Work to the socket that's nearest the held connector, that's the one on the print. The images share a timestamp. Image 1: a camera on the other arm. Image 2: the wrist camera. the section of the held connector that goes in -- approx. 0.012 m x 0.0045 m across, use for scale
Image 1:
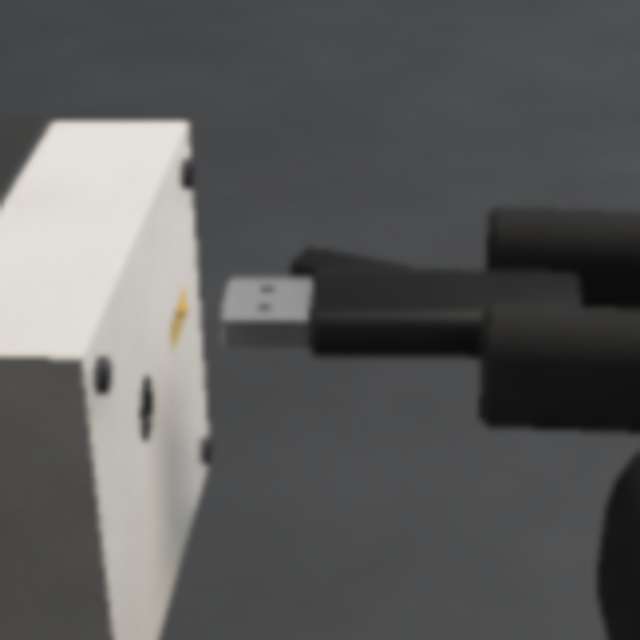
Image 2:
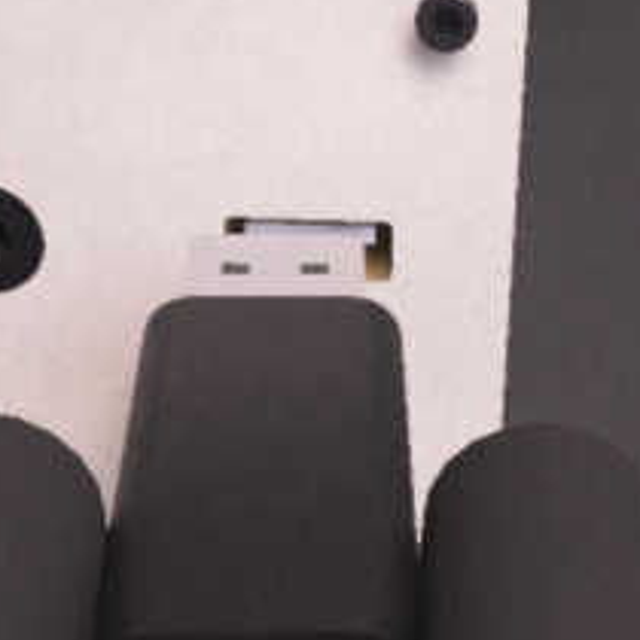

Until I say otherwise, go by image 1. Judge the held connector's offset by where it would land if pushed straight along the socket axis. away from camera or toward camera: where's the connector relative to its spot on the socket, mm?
toward camera, 3 mm
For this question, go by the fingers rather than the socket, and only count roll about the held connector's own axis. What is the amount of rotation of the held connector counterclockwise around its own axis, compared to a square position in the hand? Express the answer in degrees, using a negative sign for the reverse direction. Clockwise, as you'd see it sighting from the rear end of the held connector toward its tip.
0
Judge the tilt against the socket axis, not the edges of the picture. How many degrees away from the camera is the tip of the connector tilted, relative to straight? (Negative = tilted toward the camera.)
-2°
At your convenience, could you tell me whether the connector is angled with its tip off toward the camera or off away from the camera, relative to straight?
Toward
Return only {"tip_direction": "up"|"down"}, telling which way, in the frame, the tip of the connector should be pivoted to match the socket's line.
{"tip_direction": "up"}
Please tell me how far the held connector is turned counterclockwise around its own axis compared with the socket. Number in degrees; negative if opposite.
1
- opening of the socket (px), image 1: (178, 318)
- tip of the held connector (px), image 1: (225, 312)
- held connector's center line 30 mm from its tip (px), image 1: (444, 313)
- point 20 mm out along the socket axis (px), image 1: (321, 323)
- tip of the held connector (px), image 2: (277, 263)
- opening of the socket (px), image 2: (309, 249)
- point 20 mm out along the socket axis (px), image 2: (291, 381)
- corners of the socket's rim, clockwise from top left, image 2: (224, 216), (393, 221), (392, 282), (225, 277)
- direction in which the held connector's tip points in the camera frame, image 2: [-0.05, -0.54, 0.84]
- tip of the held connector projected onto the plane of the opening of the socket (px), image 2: (284, 221)
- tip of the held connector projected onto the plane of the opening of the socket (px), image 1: (175, 311)
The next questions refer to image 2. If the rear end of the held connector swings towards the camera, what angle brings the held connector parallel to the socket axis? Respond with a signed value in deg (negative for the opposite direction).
-1
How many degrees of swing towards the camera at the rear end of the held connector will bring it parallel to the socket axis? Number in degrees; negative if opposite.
-1
